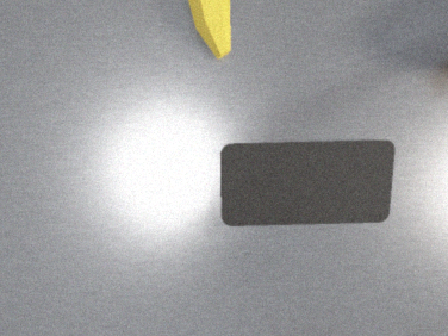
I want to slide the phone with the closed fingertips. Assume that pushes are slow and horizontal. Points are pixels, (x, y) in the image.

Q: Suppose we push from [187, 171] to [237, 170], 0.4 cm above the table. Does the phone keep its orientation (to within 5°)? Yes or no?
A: Yes
